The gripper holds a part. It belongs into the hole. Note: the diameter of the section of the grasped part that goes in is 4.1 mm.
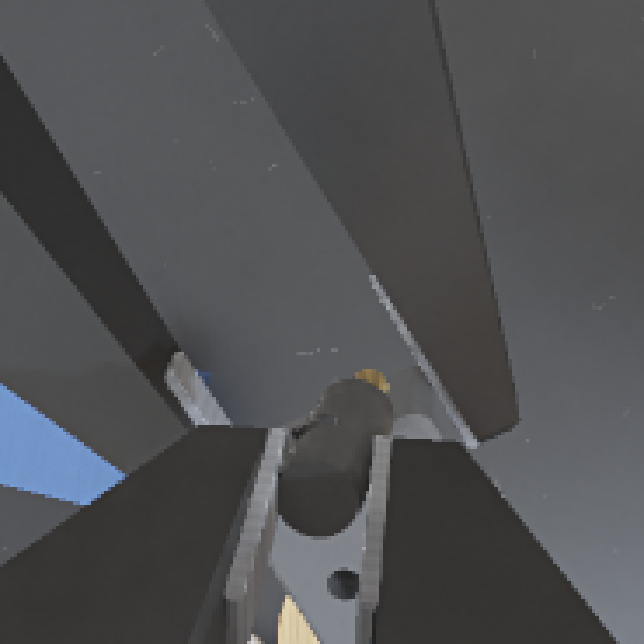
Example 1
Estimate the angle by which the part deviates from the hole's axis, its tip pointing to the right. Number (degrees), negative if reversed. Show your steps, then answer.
Tip at (369,385)
20 mm back along its center line: (335,458)
If it were straight, that would be at (354,472)
The difference has a component of 21.1 px to the left
At about 10.47 px/mm, that's 21.1 / 10.47 = 2.0 mm
Its tail end leans asin(2.0 / 20) = 6° that way, so its tip points to the right
So: 6

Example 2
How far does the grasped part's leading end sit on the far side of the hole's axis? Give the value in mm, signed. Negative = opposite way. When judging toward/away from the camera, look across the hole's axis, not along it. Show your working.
Tip at (369,385), hole at (344,584)
Gap along the axis ≈ 10.0 mm
Pushed straight in, it lands at (376,350)
Its miss has a component of 236.0 px nearer to the camera
Scale that way ≈ 7.15 px/mm
Offset = 236.0 / 7.15 = 33.0 mm
So: -33.0

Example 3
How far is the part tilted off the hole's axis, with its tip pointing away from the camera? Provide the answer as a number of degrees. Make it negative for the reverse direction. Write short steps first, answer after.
Tip at (369,385)
20 mm back along its center line: (335,458)
If it were straight, that would be at (354,472)
The difference has a component of 9.9 px nearer to the camera
At about 9.22 px/mm, that's 9.9 / 9.22 = 1.1 mm
Its tail end leans asin(1.1 / 20) = 3° that way, so its tip points further from the camera
So: 3
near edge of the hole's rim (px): (347,569)
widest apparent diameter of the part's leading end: 37 px
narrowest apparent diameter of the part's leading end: 34 px
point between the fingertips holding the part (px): (330,461)
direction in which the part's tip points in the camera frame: [0.13, -0.33, 0.94]
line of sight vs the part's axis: 23°
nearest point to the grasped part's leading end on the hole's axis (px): (336,631)
